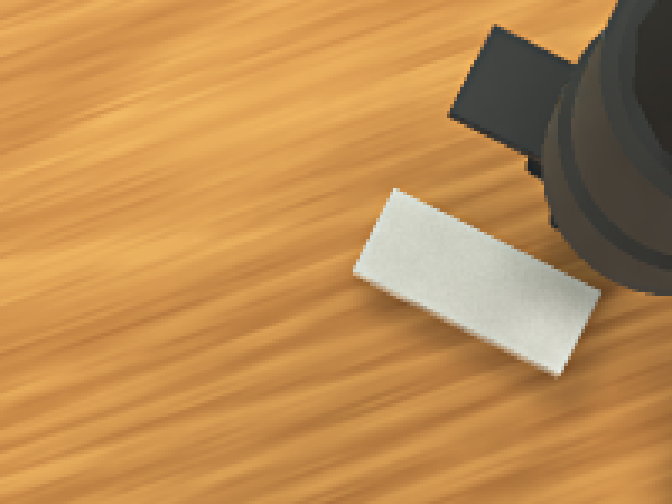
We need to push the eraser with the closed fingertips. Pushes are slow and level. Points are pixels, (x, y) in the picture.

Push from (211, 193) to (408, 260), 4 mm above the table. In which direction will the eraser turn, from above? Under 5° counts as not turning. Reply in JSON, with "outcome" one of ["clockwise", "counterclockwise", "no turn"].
{"outcome": "no turn"}
